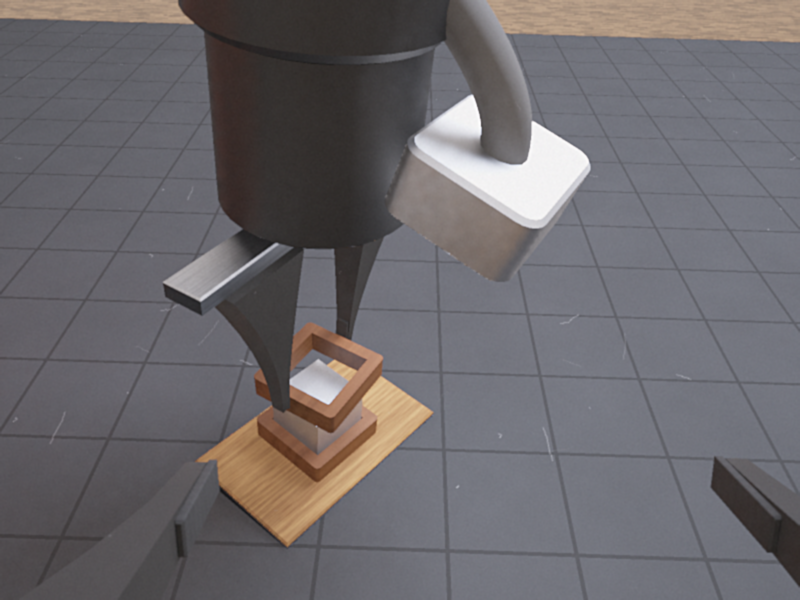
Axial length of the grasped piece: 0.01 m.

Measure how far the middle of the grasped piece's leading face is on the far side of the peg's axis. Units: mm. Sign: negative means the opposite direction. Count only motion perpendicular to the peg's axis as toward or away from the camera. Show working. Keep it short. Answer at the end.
Leading end at [320, 383], peg at [318, 391]
Gap along the axis ≈ 6.0 mm
Pushed straight on, it lands at [320, 393]
Its miss has a component of 1.4 px nearer to the camera
Scale that way ≈ 1.87 px/mm
Offset = 1.4 / 1.87 = 0.7 mm
Answer: -0.7

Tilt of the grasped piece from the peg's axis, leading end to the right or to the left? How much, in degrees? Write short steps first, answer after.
Leading end at [320, 383]
10 mm back along its center line: [319, 366]
If it were straight, that would be at [320, 365]
The difference has a component of 0.7 px to the left
At about 2.6 px/mm, that's 0.7 / 2.6 = 0.3 mm
Its back end leans asin(0.3 / 10) = 2° that way, so its leading end points to the right
Answer: right, 2°

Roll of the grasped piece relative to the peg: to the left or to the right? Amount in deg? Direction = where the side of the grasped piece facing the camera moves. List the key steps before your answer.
Across its leading end, its midline runs from [283, 364] to [359, 402]
Matched to the peg, that would run from [288, 359] to [354, 407]
So it's rolled about 10° to the right
Answer: right, 10°

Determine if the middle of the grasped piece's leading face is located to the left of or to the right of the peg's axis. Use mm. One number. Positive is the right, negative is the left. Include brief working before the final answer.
Leading end at [320, 383], peg at [318, 391]
Gap along the axis ≈ 6.0 mm
Pushed straight on, it lands at [320, 393]
Its miss has a component of 1.9 px to the right
Scale that way ≈ 2.5 px/mm
Offset = 1.9 / 2.5 = 0.8 mm
Answer: 0.8

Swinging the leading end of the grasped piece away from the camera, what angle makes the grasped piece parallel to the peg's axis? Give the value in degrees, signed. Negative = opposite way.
-2

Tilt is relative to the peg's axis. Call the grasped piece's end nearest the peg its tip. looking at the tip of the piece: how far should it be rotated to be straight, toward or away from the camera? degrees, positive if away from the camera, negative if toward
-2°

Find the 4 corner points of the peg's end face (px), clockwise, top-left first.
[272, 392], [318, 359], [363, 391], [317, 427]

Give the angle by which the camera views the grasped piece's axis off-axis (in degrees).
41°

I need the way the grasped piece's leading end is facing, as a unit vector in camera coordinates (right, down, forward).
[-0.06, 0.74, 0.67]
